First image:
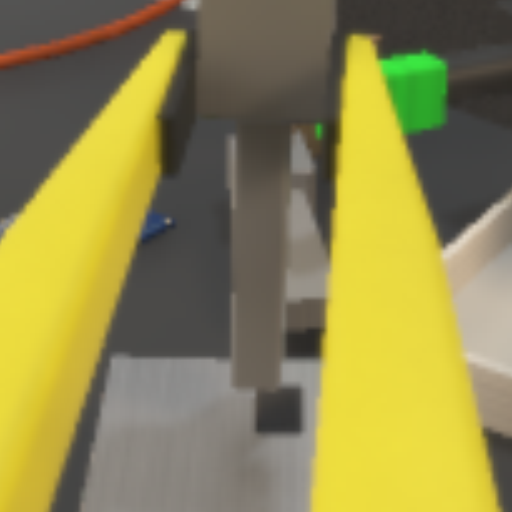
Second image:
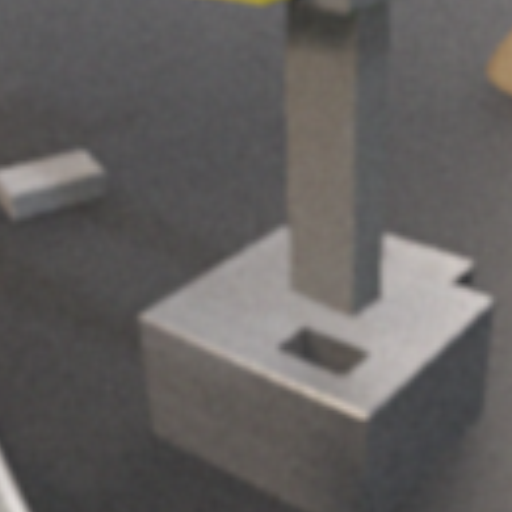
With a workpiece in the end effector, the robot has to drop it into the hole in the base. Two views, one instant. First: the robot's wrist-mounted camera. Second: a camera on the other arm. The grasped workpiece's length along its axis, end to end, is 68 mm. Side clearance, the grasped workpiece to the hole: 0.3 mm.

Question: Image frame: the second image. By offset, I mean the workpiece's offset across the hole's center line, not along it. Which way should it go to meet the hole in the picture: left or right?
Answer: Left

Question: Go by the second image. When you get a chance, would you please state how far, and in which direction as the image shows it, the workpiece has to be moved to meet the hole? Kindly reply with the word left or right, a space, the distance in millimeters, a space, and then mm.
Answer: left 1.9 mm

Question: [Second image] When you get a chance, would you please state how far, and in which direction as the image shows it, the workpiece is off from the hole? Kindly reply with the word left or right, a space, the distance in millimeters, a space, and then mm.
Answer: right 1.9 mm

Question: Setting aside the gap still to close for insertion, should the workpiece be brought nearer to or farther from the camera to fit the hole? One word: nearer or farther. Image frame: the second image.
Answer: nearer

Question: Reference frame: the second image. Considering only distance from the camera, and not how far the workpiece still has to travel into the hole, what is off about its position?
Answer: It is too far from the camera

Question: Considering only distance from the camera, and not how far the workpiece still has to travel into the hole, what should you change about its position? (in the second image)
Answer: Move it closer to the camera
